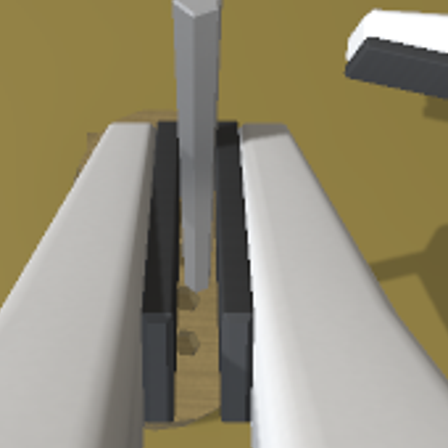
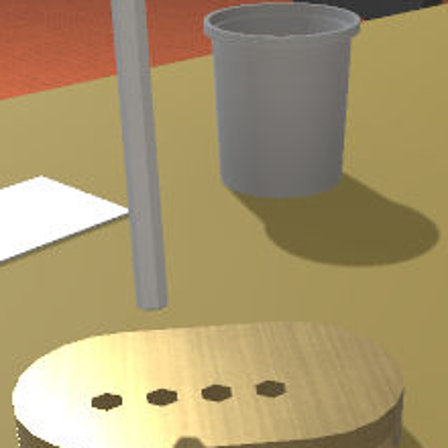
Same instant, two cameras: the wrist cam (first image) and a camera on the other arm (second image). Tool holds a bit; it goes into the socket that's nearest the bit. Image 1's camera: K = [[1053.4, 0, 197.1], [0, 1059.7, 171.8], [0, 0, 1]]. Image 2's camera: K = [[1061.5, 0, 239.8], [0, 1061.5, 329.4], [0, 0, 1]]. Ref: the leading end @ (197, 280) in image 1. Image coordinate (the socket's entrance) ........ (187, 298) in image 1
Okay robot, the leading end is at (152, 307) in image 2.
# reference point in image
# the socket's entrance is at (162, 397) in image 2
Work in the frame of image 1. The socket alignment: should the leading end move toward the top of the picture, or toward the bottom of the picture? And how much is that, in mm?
0 mm
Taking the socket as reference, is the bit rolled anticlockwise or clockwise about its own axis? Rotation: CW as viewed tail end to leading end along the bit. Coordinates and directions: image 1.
Anticlockwise
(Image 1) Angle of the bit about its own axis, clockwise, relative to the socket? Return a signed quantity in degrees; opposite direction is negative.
-20
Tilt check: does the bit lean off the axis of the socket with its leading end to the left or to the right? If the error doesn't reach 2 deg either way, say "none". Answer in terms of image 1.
Right
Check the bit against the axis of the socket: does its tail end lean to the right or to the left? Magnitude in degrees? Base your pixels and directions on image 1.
Left, 14 deg
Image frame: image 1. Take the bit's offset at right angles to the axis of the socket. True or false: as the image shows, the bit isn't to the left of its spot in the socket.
False
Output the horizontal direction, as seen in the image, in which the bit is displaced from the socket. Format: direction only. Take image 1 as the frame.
left
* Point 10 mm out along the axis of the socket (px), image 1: (203, 281)
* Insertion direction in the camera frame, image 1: [-0.24, 0.35, 0.90]
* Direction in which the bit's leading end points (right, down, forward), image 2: [0.06, 0.96, 0.26]
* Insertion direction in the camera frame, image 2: [0.01, 0.88, 0.48]
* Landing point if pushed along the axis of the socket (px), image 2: (157, 392)
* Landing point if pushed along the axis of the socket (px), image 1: (178, 301)
